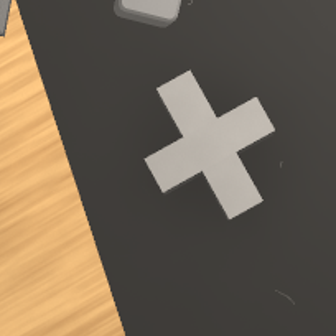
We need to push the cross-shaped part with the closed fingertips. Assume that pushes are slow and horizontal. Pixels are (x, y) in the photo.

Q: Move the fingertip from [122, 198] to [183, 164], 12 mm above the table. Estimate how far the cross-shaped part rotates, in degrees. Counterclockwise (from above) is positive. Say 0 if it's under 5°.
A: 0
